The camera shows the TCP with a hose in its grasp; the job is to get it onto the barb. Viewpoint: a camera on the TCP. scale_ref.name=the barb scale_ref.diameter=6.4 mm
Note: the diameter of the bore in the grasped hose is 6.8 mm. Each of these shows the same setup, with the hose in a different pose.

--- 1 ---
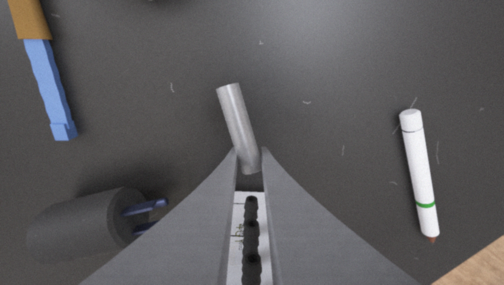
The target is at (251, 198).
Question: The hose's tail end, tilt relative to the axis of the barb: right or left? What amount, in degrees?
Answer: left, 20°
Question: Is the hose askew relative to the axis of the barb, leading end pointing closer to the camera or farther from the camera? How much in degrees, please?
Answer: closer, 9°
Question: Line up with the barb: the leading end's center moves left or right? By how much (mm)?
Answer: 0 mm

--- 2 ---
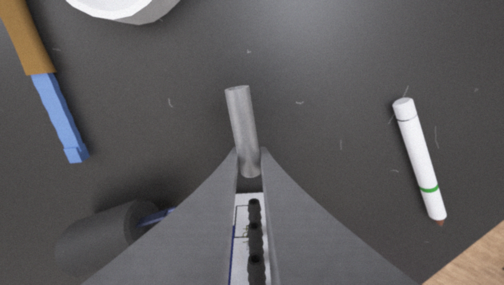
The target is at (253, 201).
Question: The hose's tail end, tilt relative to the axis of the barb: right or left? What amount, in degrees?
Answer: left, 6°
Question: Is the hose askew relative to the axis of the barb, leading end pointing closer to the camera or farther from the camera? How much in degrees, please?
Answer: closer, 1°

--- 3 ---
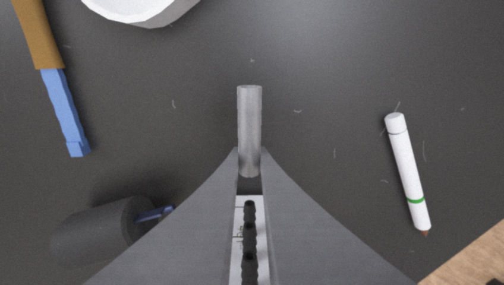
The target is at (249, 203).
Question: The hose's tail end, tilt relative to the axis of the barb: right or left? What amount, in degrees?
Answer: 0°
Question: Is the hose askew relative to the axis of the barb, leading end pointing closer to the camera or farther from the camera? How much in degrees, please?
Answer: 0°
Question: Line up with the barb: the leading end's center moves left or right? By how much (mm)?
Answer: 0 mm
